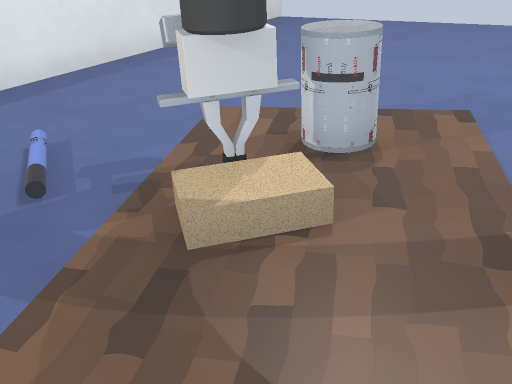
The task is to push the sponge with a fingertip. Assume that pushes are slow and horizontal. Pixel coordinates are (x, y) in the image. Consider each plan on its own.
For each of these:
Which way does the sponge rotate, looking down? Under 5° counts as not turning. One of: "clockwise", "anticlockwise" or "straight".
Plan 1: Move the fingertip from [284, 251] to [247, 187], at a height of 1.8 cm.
straight
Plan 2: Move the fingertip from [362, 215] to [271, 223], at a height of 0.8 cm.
straight
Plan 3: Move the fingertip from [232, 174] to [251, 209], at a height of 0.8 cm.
straight
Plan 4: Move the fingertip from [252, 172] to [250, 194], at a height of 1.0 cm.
straight
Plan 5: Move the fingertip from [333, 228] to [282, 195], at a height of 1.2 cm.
anticlockwise
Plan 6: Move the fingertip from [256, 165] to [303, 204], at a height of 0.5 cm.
clockwise
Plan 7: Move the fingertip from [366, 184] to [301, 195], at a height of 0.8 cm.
straight
